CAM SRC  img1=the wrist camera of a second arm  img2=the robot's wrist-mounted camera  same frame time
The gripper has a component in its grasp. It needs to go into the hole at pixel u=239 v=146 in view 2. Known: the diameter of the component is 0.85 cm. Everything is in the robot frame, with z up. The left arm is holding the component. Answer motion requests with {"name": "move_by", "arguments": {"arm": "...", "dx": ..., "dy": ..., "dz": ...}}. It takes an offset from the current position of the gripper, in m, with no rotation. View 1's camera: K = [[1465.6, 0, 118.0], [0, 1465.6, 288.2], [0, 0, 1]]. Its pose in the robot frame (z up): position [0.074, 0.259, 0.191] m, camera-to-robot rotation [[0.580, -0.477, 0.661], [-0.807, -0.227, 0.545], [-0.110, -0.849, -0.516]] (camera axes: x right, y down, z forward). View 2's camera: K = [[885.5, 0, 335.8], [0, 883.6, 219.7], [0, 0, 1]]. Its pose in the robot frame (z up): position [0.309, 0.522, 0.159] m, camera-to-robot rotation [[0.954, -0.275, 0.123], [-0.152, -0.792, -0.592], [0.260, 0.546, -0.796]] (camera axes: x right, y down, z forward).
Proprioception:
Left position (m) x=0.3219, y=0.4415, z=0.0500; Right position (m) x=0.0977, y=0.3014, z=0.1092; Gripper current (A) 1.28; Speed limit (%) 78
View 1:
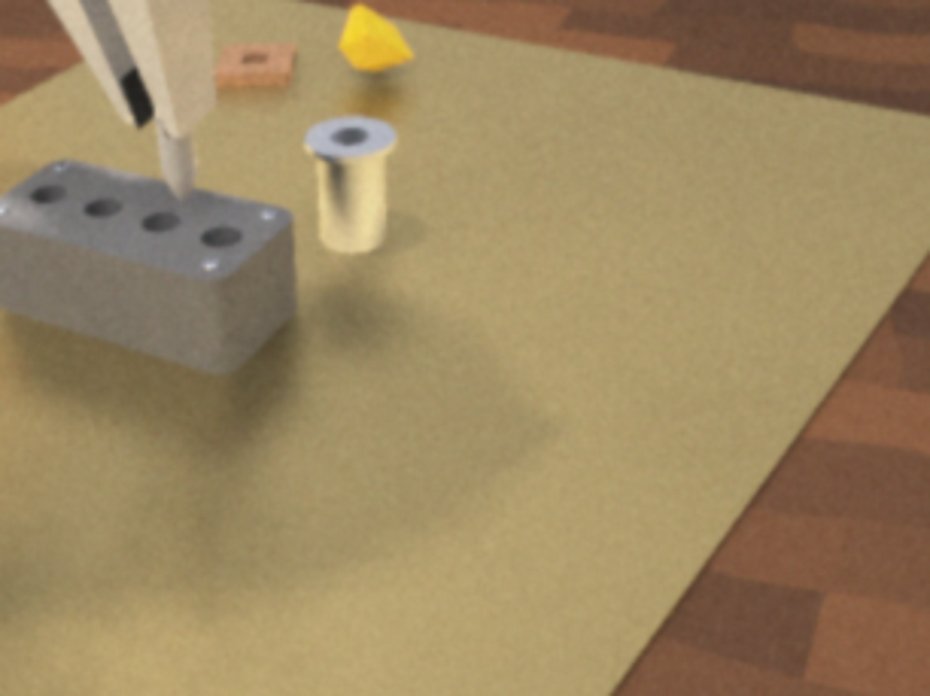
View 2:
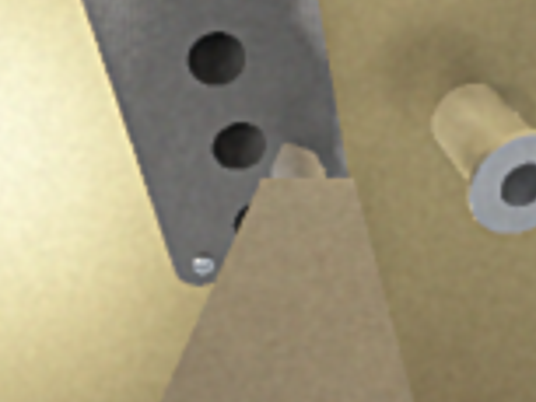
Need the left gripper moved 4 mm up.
{"name": "move_by", "arguments": {"arm": "left", "dx": 0.0000, "dy": 0.0000, "dz": 0.0040}}
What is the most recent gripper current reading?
1.28 A
